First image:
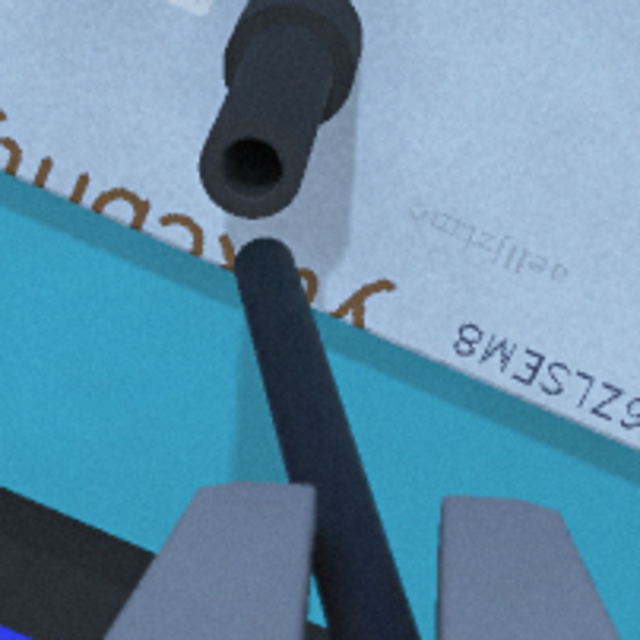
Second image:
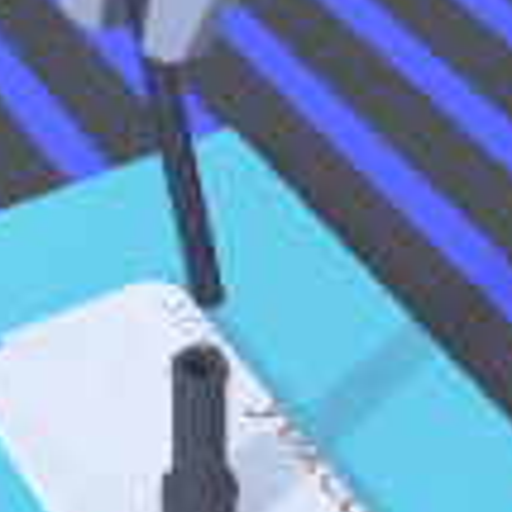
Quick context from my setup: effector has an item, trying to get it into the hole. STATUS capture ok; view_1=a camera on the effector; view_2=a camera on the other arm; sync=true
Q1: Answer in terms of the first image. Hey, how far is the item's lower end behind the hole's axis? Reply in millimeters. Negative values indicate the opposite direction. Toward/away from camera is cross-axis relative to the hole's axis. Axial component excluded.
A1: 4
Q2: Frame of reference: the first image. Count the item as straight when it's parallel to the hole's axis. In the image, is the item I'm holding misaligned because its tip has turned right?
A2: No
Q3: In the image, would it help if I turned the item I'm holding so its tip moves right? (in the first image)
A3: Yes
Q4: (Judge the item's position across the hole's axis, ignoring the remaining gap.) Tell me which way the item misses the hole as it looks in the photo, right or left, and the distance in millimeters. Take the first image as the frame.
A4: Right, 4 millimeters
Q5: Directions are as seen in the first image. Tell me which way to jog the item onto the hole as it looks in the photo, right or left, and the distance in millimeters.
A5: Left, 4 millimeters
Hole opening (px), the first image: (250, 169)
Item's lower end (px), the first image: (264, 265)
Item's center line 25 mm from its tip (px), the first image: (304, 401)
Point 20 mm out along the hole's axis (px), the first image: (218, 256)
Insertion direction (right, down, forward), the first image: [0.10, -0.27, 0.96]
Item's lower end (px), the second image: (209, 300)
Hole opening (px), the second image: (199, 364)
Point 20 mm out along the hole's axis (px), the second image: (200, 271)
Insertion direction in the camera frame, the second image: [0.03, 0.69, 0.72]
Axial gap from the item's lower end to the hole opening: 9 mm
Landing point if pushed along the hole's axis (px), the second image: (208, 339)
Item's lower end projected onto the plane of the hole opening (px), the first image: (276, 227)
